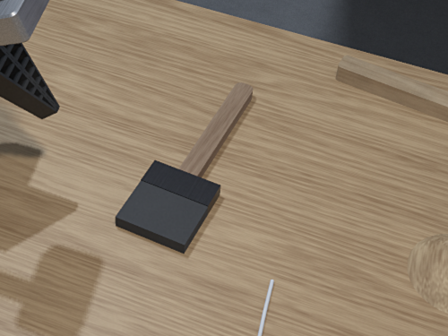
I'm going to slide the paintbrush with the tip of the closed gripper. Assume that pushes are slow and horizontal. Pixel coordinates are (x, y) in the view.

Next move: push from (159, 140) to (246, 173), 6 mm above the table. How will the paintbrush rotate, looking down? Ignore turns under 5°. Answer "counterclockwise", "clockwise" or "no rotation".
clockwise
